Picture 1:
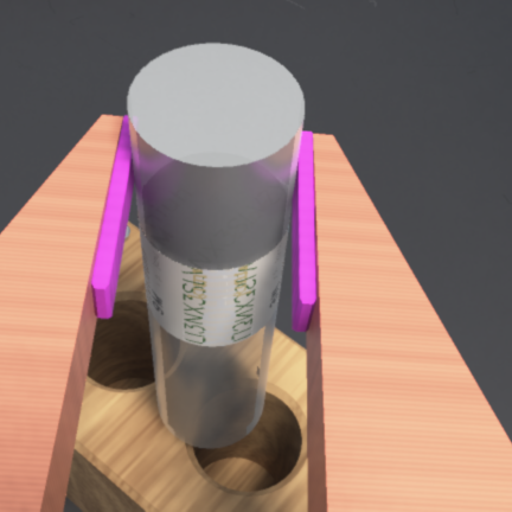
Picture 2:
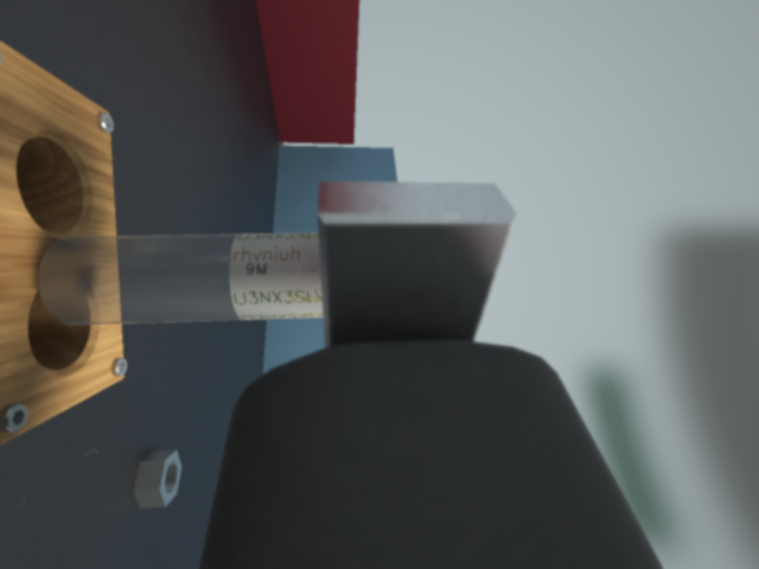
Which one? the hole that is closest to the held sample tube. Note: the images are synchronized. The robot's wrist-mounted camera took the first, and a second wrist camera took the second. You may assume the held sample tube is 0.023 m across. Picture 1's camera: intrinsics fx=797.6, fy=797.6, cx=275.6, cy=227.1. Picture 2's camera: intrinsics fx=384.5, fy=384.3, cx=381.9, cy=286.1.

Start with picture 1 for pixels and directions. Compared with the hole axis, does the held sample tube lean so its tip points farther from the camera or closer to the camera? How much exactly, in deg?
farther, 2°
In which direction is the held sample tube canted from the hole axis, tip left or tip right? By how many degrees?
right, 2°
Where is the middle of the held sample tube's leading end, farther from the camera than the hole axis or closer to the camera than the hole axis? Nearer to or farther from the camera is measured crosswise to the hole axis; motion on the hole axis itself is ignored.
farther
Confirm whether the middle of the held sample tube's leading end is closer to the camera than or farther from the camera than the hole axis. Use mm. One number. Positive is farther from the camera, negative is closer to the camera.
7
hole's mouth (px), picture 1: (247, 434)
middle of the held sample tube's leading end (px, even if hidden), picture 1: (211, 399)
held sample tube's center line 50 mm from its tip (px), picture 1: (213, 268)
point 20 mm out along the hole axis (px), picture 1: (256, 389)
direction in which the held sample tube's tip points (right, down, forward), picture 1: [-0.07, 0.61, 0.79]
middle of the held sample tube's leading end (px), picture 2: (70, 281)
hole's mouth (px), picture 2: (68, 323)
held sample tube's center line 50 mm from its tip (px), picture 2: (265, 276)
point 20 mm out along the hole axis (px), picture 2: (150, 321)
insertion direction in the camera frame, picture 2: [-0.99, 0.02, -0.12]
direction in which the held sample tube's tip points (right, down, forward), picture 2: [-1.00, 0.03, -0.07]
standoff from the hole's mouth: 1 mm
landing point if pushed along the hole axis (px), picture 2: (67, 281)
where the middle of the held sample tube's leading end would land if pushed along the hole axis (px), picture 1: (210, 400)
